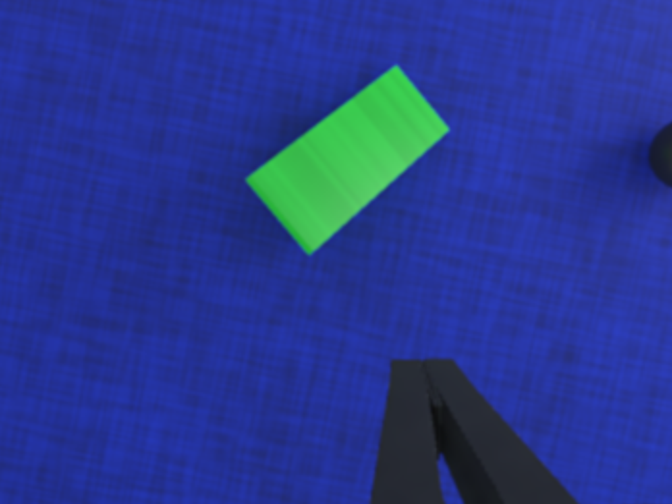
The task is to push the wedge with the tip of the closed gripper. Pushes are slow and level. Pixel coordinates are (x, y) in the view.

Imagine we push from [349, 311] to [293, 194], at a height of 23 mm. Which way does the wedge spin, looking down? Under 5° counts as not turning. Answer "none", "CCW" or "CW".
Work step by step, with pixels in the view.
In the view, it goes mostly up.
The center of mass is at [334, 170].
The push's line passes left of the center of mass.
Pushing up, left of the center of mass, turns it clockwise.
Answer: CW
